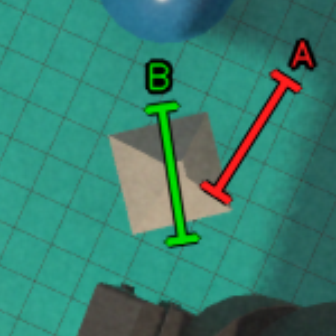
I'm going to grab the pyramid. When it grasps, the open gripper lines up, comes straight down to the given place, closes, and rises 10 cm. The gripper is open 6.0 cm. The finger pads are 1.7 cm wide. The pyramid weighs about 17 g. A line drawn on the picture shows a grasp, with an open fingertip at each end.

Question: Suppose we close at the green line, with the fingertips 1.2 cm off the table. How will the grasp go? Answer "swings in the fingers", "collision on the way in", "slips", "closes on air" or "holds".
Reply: slips
